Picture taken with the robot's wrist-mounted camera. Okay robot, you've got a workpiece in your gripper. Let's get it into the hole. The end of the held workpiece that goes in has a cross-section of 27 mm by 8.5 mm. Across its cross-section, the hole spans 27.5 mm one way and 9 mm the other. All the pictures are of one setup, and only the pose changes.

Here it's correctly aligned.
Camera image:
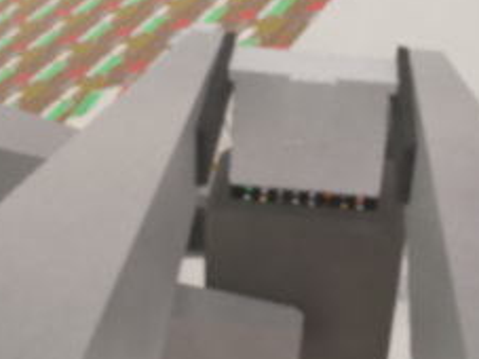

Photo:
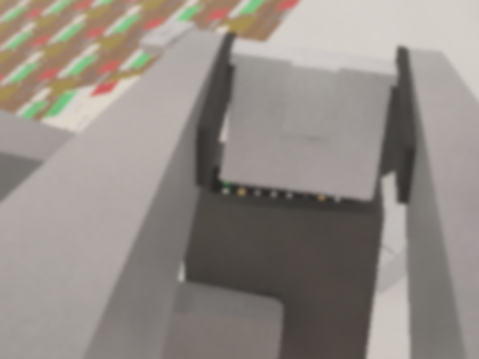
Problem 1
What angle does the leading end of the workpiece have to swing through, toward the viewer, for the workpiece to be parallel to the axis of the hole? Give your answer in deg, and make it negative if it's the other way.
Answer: -11
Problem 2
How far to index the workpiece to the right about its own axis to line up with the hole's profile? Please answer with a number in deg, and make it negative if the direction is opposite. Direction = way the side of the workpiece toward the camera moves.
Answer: 0
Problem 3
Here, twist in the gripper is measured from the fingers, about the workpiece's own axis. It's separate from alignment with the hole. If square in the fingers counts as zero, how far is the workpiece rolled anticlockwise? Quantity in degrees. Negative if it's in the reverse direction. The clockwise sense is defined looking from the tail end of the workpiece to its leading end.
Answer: 2
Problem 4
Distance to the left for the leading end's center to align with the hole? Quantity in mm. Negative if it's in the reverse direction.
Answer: 2.6
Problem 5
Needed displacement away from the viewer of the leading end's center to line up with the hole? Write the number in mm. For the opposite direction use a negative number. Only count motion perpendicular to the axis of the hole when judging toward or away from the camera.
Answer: 5.5
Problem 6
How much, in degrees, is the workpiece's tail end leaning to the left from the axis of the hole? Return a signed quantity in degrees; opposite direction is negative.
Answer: -4
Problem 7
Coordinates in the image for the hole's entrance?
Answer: (282, 183)
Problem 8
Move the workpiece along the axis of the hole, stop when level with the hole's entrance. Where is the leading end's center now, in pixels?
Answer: (295, 201)
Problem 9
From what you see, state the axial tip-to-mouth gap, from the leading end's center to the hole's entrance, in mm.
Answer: 4.4 mm
